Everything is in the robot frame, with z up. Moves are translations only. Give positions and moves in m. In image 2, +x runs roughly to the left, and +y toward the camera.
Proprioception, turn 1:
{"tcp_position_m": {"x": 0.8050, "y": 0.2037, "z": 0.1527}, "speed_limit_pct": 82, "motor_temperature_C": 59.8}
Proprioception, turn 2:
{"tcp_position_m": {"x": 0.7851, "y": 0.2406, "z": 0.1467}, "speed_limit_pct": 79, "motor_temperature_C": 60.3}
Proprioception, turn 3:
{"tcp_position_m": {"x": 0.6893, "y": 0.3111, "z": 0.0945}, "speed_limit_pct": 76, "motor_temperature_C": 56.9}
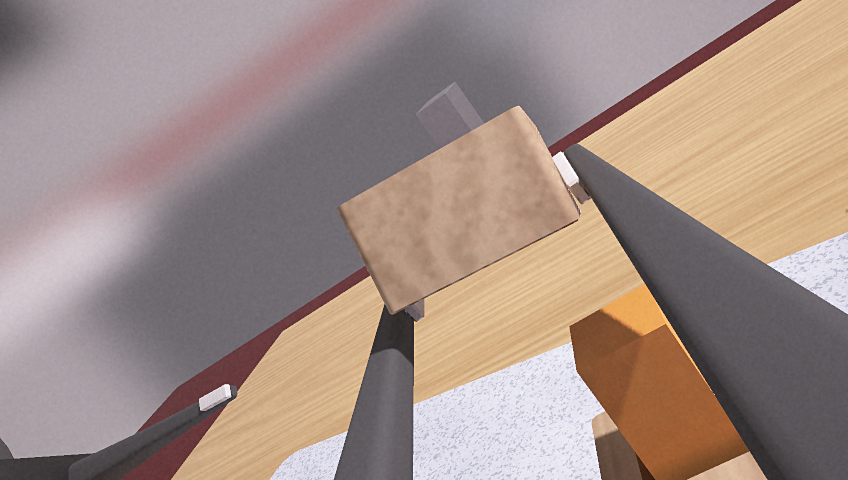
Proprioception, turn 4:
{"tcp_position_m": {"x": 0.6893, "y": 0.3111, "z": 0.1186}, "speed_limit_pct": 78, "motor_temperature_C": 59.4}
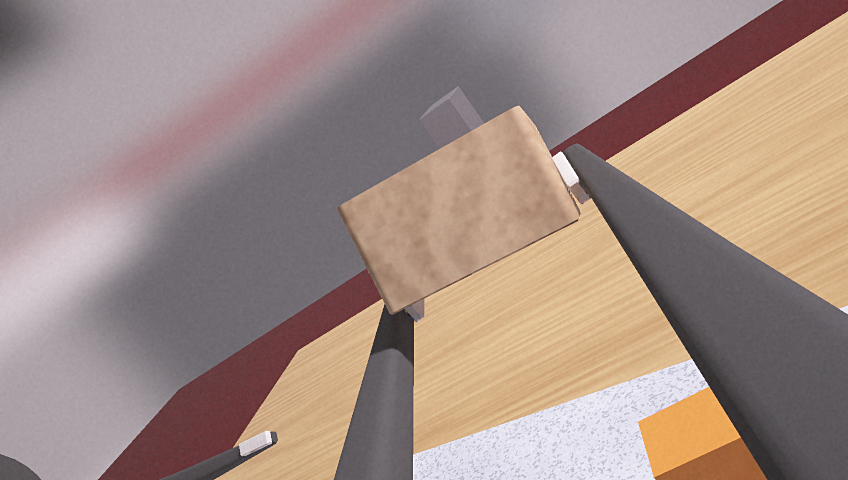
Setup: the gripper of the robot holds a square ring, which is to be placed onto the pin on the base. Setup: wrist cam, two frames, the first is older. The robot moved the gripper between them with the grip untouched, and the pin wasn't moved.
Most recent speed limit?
78%
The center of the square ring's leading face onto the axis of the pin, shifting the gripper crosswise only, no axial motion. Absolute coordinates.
{"x": 0.6779, "y": 0.3264, "z": 0.1186}
